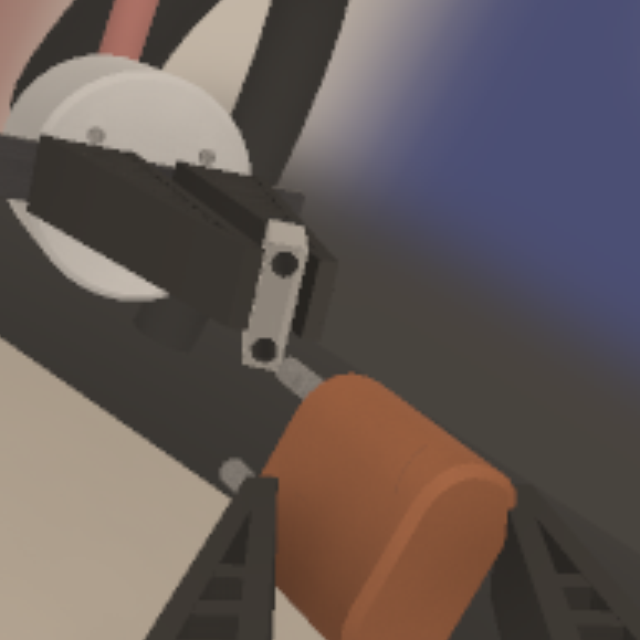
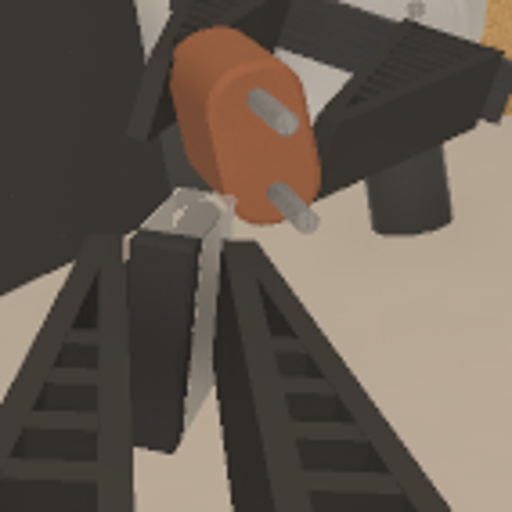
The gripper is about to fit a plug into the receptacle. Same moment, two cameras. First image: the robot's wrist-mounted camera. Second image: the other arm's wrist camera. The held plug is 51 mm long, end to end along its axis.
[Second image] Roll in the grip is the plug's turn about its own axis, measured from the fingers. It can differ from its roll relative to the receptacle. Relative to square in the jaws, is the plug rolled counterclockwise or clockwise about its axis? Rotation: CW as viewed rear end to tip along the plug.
clockwise
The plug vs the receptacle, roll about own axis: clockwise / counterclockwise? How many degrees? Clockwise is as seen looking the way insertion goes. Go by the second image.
18° clockwise
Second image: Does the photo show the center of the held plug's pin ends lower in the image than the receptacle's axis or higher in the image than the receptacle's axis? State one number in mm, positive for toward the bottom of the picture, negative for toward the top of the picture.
0.0
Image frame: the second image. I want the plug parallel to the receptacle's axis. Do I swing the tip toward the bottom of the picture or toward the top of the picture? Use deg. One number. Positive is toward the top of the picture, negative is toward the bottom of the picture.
3
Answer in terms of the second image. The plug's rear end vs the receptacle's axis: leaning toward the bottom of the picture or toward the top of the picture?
up
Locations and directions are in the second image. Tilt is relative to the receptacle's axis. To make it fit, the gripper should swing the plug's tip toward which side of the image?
Left
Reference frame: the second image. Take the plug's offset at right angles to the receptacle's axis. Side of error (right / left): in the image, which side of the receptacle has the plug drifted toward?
Right
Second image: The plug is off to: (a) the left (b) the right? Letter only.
b
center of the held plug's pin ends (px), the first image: (258, 419)
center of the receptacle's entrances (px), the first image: (274, 307)
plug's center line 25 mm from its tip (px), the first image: (337, 490)
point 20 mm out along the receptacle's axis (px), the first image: (275, 338)
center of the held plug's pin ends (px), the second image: (298, 174)
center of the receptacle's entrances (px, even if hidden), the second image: (196, 286)
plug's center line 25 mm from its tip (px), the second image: (256, 136)
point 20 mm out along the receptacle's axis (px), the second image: (227, 244)
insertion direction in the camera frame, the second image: [-0.30, 0.25, -0.92]
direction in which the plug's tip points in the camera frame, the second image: [0.19, 0.30, -0.93]
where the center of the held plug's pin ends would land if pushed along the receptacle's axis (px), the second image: (221, 289)
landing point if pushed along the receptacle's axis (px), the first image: (258, 303)
